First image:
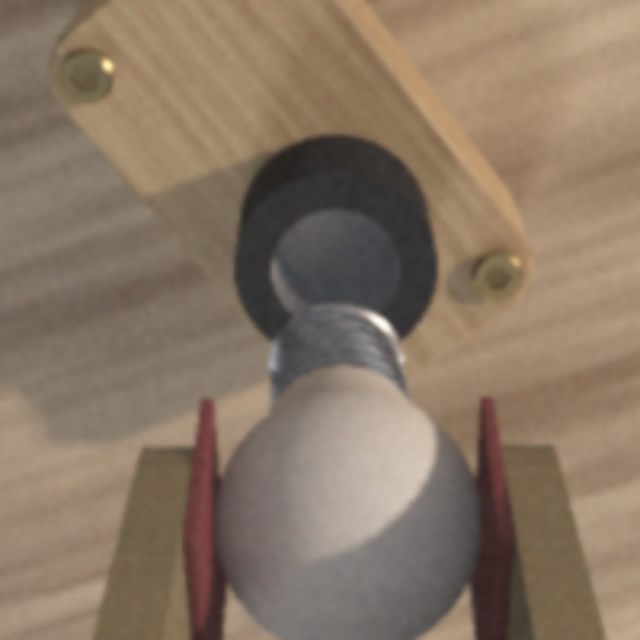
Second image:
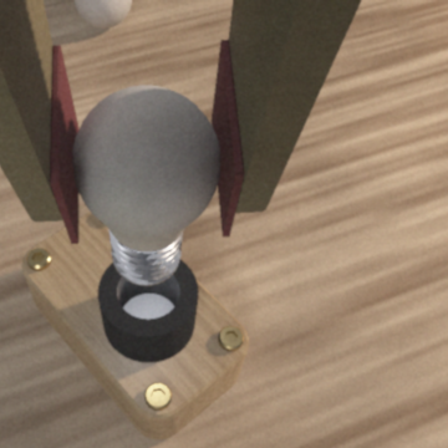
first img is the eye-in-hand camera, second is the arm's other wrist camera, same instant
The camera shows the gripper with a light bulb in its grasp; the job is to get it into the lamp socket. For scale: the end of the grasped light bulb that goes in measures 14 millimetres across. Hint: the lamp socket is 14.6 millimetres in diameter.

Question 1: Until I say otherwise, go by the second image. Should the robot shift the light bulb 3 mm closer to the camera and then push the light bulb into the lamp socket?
Not yet. That move goes the wrong way. Tilt the light bulb's tail end 4° farther from the camera, pivoting on its leading end. Shift the light bulb 3 mm farther from the camera. Then push it straight in.
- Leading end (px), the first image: [336, 360]
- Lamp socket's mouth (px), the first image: [336, 270]
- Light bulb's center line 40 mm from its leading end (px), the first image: [353, 603]
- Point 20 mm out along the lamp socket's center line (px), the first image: [339, 343]
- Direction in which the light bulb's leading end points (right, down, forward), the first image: [-0.03, -0.48, 0.88]
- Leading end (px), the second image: [146, 256]
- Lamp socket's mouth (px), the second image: [148, 290]
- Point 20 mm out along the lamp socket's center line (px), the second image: [146, 241]
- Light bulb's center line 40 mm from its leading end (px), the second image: [147, 111]
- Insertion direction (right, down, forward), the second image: [-0.02, 0.49, 0.87]
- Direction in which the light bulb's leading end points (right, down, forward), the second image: [-0.05, 0.43, 0.90]
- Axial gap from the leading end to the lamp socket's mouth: 18 mm
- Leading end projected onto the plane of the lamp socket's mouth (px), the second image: [147, 300]
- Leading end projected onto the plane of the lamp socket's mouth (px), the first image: [333, 292]
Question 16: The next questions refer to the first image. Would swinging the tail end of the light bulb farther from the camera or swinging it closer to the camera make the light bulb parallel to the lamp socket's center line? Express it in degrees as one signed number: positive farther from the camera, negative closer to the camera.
-4
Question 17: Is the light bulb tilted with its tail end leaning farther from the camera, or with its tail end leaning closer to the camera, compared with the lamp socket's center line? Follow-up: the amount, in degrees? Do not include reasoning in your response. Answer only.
Farther, 4°
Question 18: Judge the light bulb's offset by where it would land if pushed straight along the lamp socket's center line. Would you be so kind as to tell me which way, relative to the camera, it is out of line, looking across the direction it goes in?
Away from the camera
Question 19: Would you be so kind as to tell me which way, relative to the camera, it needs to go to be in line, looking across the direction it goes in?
Toward the camera
